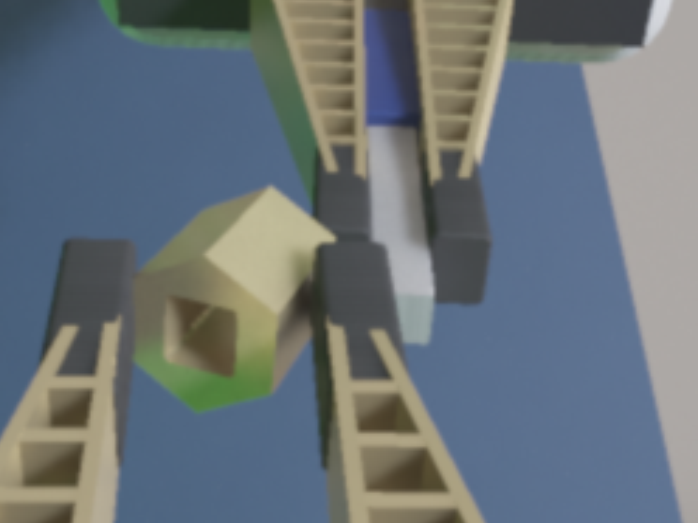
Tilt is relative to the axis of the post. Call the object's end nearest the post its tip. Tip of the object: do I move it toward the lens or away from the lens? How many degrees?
Toward the lens, 10.5°
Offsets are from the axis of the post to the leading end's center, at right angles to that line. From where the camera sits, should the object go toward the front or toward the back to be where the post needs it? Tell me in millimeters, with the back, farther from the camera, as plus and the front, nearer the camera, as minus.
+15.5 mm
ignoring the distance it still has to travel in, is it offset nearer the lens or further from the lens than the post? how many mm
nearer the lens, 15.5 mm
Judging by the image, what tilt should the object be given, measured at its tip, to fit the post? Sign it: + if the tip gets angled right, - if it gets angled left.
-16.6°
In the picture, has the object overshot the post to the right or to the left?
It has overshot to the left.
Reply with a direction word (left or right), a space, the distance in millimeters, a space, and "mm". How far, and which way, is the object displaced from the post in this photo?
left 20.0 mm
